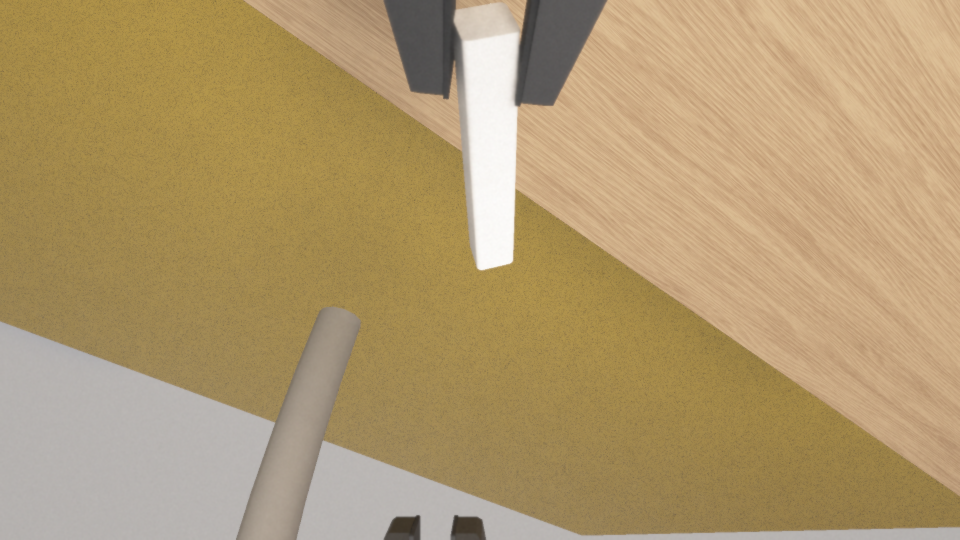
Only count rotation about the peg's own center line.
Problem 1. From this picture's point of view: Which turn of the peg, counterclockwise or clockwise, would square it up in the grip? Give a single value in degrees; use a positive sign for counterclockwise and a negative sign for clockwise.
-18
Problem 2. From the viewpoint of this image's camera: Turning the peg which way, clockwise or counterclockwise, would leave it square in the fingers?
clockwise
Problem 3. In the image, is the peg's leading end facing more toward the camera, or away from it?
away
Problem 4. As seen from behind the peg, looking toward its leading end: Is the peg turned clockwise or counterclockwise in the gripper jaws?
counterclockwise
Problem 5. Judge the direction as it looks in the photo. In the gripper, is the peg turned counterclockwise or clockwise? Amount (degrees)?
18° counterclockwise
